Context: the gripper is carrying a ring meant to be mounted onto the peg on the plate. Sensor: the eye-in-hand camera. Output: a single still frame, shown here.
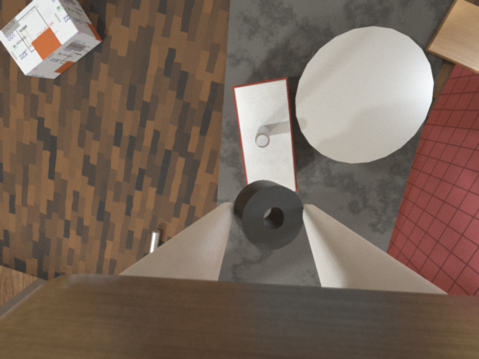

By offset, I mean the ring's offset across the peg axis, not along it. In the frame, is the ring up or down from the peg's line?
It's down from the line in the frame.

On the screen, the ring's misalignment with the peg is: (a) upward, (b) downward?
(b) downward

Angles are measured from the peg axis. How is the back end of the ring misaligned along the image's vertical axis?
Tilted up

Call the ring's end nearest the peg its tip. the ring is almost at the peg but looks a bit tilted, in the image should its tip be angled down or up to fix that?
its tip should be angled up.

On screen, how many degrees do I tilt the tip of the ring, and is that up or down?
7°, up

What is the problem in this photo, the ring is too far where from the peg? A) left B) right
B

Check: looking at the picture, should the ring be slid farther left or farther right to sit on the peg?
Farther left

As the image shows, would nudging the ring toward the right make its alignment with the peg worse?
Yes

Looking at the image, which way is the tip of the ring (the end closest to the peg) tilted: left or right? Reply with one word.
left

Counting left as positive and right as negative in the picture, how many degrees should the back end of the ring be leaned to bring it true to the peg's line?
21°

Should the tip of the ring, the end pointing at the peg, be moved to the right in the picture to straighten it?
Yes
